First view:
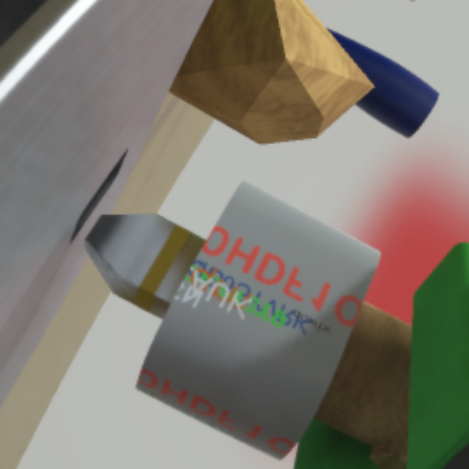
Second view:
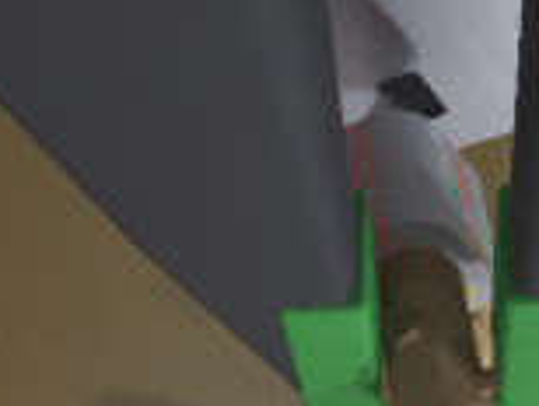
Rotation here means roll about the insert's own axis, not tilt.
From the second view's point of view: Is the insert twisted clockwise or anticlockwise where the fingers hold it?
anticlockwise

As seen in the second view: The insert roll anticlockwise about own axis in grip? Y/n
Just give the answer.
yes
